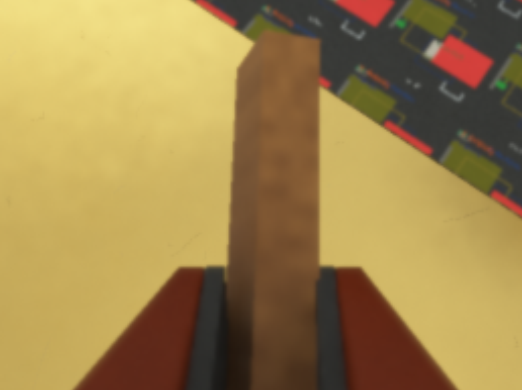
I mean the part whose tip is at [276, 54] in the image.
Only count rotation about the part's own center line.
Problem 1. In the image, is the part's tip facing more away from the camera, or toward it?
Away
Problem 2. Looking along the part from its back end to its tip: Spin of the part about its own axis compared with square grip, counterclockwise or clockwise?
Clockwise
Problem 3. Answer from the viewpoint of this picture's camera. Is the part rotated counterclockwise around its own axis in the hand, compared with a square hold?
No
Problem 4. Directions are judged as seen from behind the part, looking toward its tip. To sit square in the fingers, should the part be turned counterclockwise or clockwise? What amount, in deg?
Counterclockwise, 19 deg
